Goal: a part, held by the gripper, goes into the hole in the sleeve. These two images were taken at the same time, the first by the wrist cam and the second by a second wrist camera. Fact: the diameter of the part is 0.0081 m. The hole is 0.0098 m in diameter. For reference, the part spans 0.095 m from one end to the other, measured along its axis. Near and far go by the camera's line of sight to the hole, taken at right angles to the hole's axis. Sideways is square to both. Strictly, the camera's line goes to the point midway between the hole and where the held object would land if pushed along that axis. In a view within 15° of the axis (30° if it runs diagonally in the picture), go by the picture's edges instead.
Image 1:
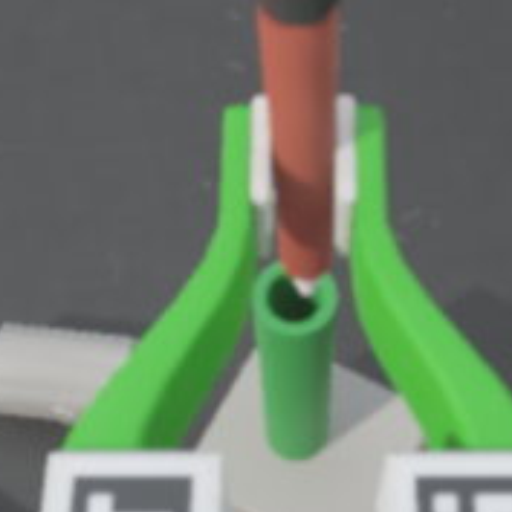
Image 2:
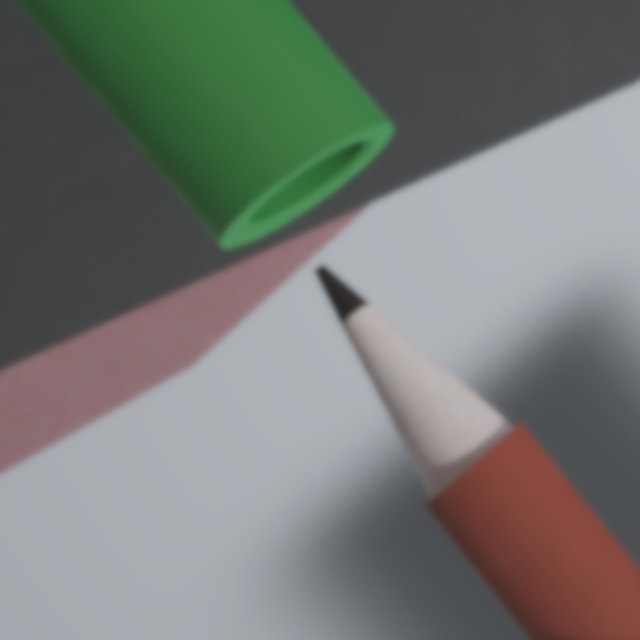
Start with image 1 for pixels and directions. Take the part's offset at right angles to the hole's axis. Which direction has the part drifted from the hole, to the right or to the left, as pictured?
It has drifted to the right.
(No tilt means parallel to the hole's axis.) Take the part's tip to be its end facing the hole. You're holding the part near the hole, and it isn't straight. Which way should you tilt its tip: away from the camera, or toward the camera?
toward
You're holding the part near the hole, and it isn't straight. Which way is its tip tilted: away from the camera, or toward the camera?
away
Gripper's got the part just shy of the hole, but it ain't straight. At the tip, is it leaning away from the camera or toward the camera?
Away
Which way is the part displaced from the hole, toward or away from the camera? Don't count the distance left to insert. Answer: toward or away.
toward
